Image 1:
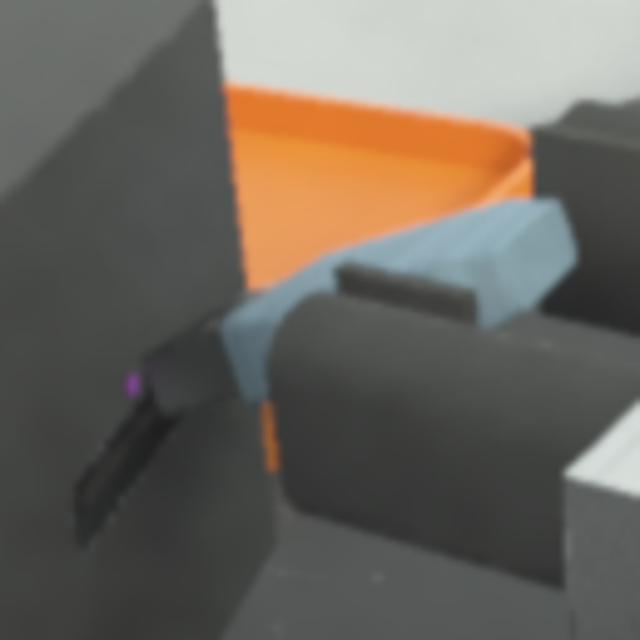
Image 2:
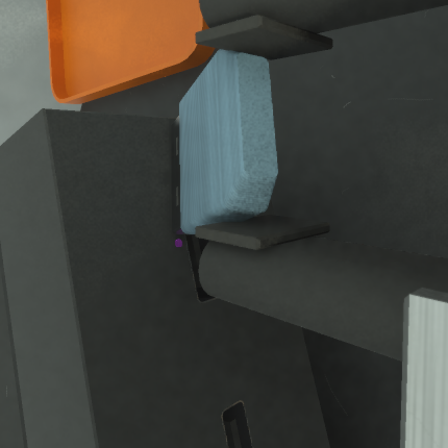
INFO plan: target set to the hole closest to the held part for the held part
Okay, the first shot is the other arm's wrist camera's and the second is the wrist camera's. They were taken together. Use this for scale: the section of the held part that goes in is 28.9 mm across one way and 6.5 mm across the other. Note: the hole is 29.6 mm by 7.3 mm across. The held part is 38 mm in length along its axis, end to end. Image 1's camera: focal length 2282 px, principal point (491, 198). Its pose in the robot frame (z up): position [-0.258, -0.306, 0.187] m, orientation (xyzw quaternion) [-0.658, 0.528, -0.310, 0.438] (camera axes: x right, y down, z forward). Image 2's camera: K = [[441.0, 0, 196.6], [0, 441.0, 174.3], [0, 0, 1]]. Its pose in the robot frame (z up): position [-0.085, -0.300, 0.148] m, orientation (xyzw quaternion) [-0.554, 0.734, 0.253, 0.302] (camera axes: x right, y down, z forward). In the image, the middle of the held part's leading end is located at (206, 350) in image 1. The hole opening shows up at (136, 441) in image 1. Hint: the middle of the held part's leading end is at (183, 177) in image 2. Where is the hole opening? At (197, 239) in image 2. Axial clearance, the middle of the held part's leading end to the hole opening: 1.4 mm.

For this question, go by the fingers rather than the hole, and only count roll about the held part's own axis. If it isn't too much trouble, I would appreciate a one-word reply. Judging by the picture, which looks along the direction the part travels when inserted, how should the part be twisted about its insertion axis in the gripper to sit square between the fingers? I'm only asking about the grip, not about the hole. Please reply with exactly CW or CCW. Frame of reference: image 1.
CCW
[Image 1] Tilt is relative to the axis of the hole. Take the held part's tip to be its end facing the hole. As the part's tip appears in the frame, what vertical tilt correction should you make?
Tip tilted up
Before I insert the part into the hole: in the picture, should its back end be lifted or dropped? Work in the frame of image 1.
Dropped
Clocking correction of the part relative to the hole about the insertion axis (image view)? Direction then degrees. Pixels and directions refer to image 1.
CCW 14 deg
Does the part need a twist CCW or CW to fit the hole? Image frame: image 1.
It needs a 14° twist CCW.
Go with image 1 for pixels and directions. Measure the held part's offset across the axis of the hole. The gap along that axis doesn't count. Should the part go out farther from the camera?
No
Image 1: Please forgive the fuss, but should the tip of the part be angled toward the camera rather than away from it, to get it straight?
Yes
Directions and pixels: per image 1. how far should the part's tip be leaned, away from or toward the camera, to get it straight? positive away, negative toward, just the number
-6°
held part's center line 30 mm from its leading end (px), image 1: (470, 274)
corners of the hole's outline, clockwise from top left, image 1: (188, 336), (195, 398), (80, 557), (69, 491)
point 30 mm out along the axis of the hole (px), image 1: (431, 468)
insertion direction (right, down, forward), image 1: [-0.97, -0.06, 0.25]
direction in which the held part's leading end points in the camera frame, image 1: [-0.91, 0.27, 0.30]
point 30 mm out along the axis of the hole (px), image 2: (295, 216)
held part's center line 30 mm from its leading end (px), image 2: (237, 129)
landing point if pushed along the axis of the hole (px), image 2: (180, 179)
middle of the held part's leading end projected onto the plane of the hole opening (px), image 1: (193, 349)
